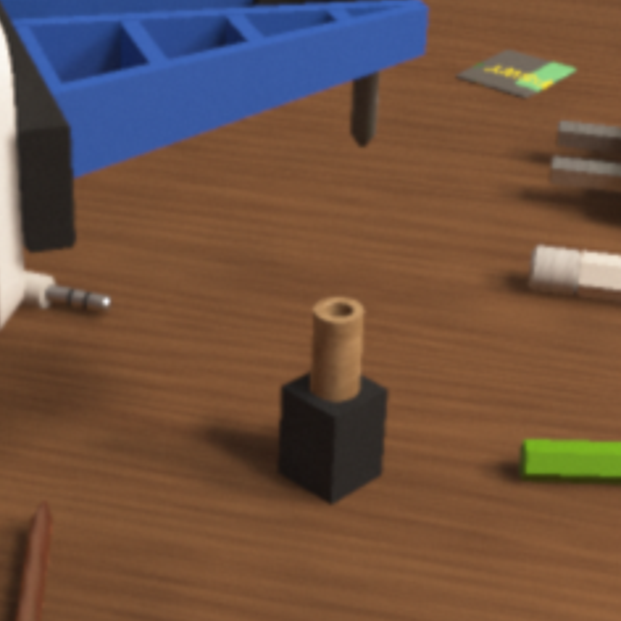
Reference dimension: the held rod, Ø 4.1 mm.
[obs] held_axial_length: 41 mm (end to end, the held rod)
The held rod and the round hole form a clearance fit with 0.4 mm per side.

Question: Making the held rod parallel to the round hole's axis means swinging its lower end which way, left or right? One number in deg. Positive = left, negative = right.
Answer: 0
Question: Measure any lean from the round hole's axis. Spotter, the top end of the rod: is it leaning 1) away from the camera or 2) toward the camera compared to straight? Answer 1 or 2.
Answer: 2
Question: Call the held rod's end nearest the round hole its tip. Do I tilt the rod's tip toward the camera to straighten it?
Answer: Yes.
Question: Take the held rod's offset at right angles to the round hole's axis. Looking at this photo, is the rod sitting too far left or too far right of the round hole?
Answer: It's sitting too far right.
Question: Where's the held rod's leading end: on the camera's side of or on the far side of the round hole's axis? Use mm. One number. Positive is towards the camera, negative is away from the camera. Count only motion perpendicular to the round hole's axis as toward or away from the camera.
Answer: -1.0
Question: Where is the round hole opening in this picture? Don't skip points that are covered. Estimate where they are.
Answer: x=338, y=309
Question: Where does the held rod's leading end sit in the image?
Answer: x=362, y=145
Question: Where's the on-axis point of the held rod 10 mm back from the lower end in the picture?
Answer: x=365, y=90
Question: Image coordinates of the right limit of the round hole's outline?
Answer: x=353, y=310
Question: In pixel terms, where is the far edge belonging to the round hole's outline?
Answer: x=339, y=302
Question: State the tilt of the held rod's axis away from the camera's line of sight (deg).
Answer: 56°
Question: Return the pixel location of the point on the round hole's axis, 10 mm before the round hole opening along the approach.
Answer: x=341, y=255
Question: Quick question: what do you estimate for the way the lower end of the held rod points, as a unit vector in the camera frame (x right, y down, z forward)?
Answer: [-0.01, 0.76, 0.65]
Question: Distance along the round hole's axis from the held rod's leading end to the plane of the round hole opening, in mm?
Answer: 29.0 mm
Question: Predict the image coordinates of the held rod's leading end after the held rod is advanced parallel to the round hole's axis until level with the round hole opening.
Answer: x=352, y=307
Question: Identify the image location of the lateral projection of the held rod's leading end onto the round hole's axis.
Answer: x=347, y=147
